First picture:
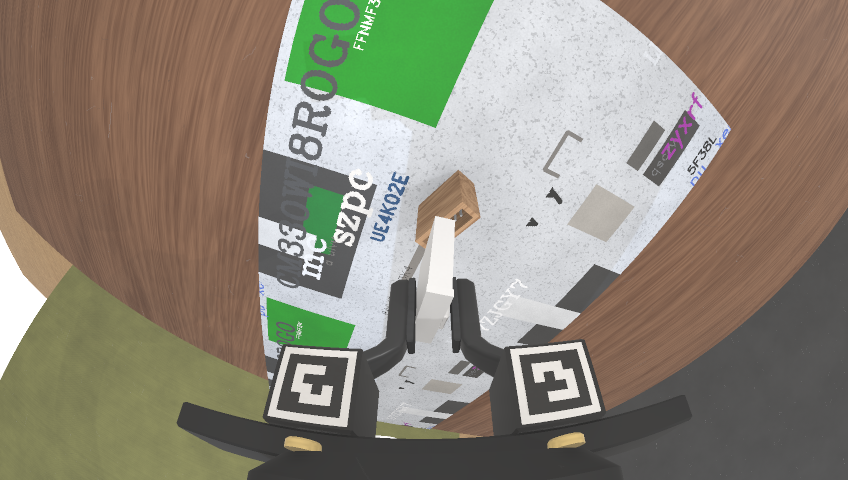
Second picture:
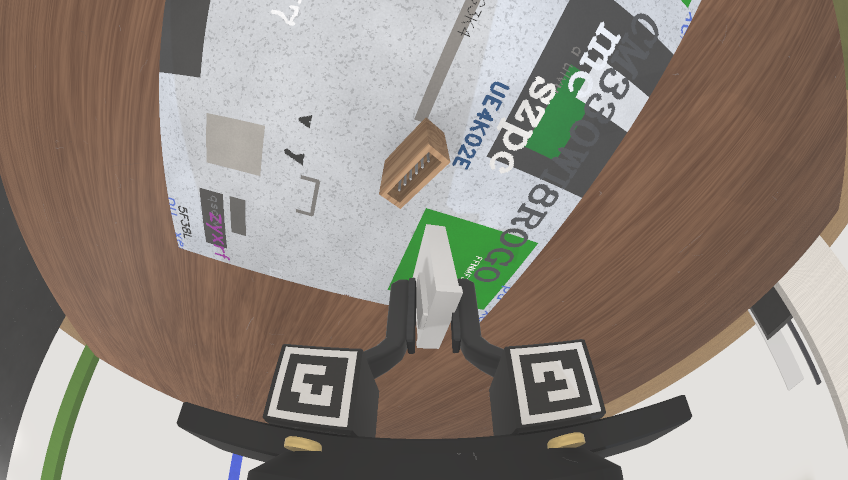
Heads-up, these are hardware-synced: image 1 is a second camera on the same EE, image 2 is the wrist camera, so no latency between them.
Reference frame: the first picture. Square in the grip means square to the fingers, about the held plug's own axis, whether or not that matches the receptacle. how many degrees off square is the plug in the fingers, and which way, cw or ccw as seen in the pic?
13° cw
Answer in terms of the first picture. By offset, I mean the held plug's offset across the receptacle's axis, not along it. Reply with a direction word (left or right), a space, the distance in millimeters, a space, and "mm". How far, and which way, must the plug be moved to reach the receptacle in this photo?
right 4 mm
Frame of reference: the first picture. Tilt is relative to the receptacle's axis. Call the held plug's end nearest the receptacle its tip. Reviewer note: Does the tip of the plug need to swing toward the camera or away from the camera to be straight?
The tip needs to swing 4° away from the camera.
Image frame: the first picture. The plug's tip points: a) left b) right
b
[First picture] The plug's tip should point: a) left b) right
a
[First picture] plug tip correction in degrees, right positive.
-4
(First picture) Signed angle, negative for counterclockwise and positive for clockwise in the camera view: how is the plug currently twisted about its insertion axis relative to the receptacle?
-30°
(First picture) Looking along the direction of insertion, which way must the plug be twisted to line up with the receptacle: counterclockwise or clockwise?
clockwise
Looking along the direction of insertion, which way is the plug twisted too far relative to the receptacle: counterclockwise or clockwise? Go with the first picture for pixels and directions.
counterclockwise
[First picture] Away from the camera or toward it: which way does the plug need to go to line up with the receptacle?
away
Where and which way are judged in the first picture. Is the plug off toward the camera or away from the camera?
toward the camera
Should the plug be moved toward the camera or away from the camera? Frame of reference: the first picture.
away from the camera
